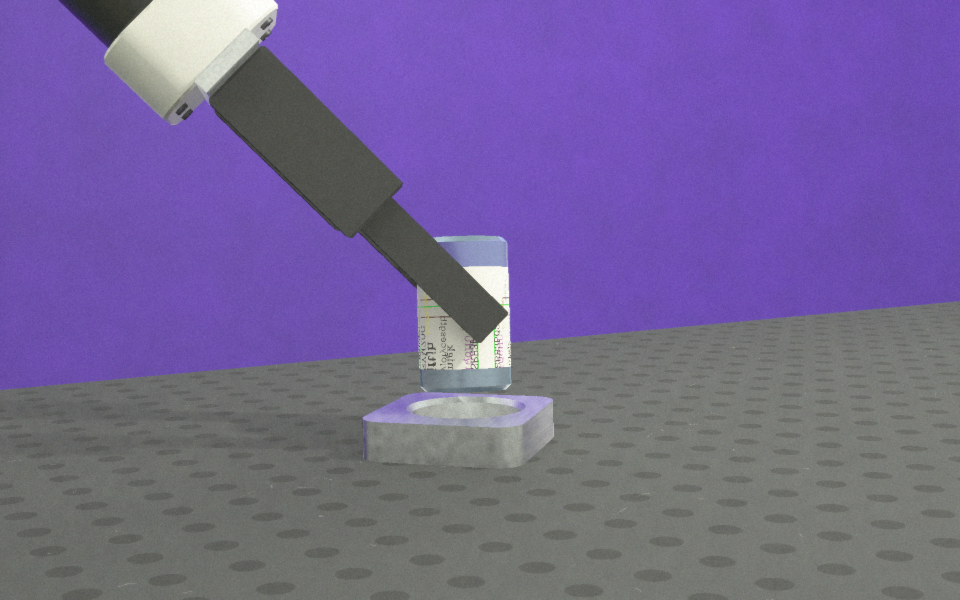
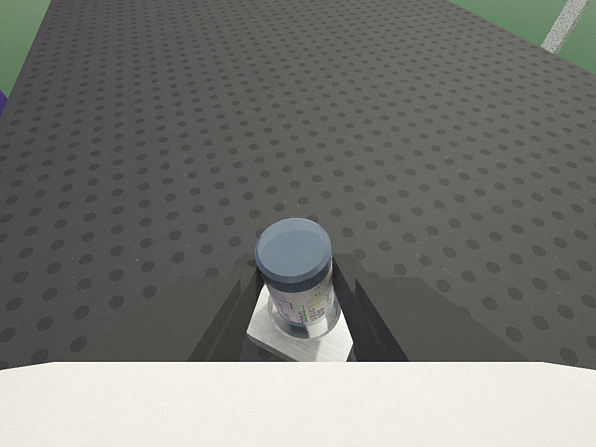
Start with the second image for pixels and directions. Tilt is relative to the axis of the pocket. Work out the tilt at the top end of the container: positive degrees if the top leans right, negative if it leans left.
-7°
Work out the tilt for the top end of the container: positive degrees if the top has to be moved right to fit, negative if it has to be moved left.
+7°
